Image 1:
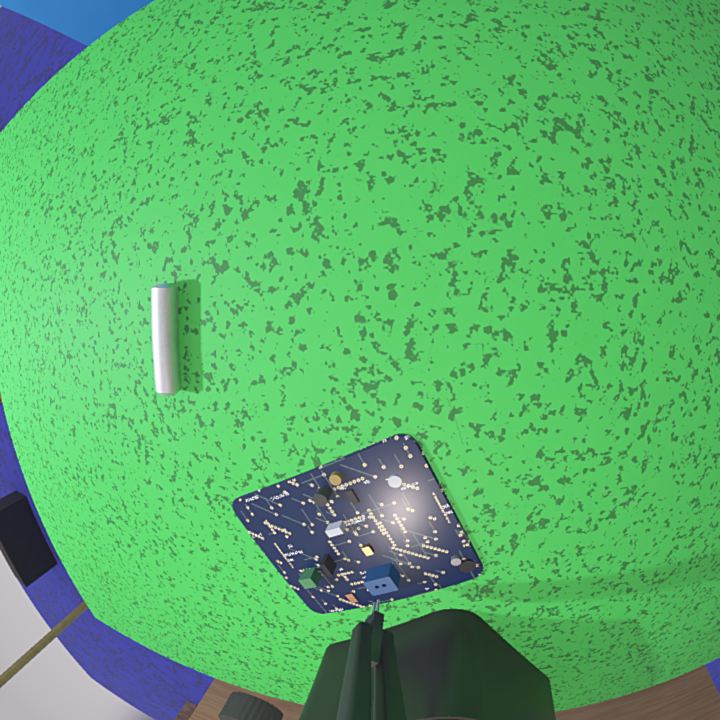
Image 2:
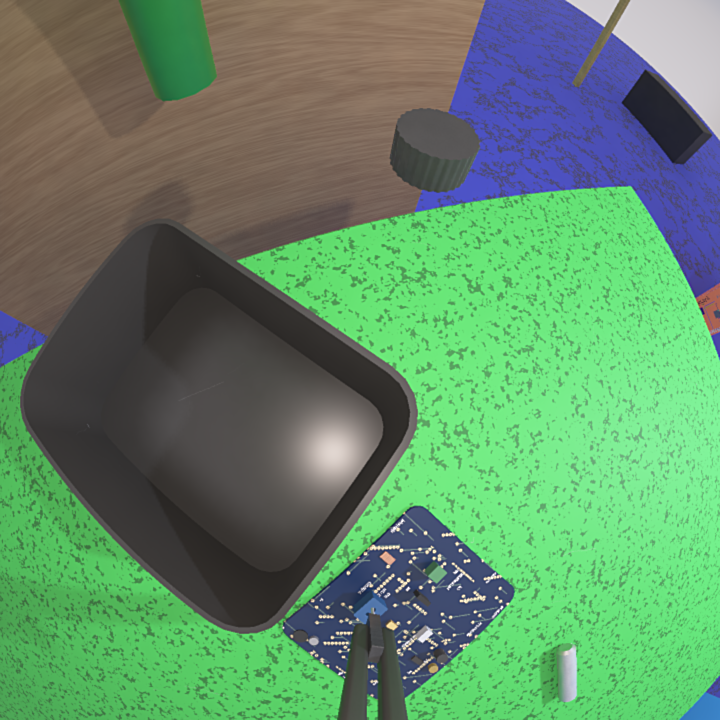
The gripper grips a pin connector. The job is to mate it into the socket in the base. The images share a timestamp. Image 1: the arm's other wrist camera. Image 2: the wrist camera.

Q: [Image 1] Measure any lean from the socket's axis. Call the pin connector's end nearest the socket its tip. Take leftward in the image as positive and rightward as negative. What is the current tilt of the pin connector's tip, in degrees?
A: 4°
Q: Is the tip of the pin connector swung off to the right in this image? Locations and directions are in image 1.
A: No.
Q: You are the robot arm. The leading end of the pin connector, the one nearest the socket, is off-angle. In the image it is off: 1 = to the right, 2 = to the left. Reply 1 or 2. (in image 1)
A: 2
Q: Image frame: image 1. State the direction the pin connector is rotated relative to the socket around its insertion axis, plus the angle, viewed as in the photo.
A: counterclockwise, 32°
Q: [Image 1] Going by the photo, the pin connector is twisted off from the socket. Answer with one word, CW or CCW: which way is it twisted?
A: CCW
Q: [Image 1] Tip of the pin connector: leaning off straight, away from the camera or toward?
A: Away
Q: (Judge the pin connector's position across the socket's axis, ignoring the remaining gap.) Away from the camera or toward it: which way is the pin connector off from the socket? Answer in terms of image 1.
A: away
